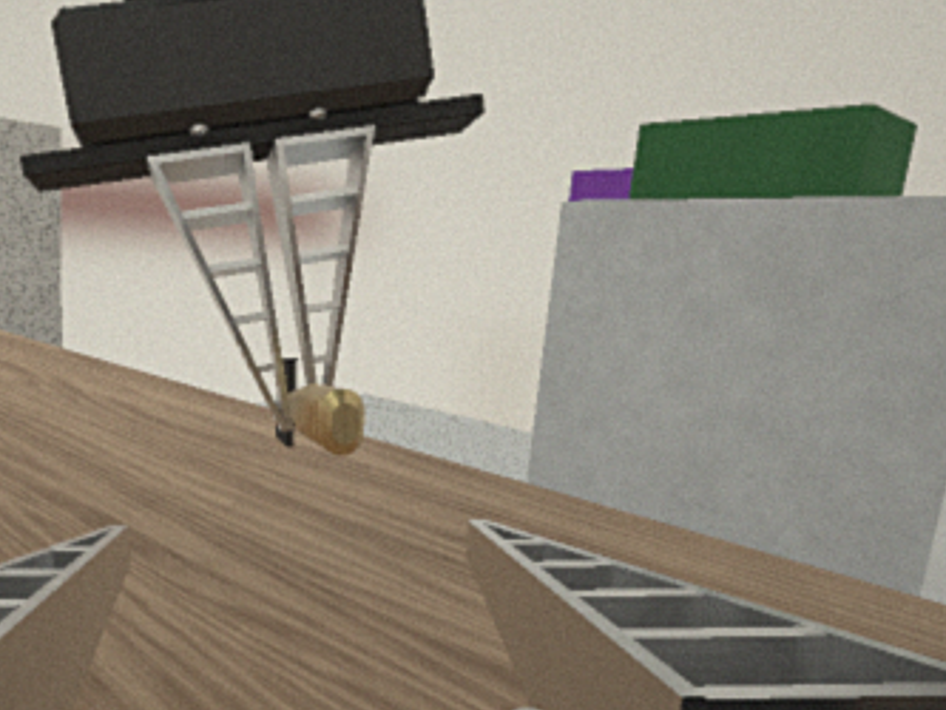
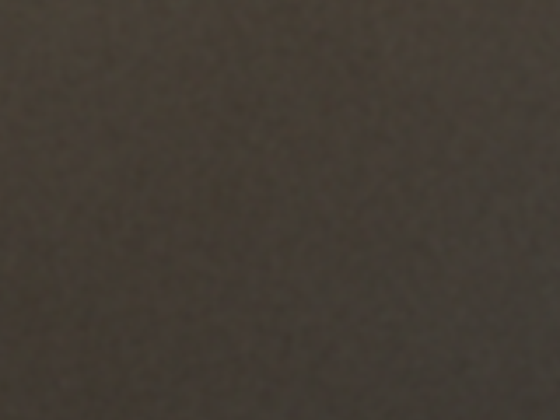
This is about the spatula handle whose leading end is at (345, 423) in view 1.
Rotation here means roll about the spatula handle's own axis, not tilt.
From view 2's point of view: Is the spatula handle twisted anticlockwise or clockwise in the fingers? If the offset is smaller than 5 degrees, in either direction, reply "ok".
anticlockwise
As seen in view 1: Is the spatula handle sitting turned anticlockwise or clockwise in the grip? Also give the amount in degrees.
12 degrees clockwise
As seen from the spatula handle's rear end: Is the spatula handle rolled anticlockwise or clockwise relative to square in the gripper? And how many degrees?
12 degrees anticlockwise
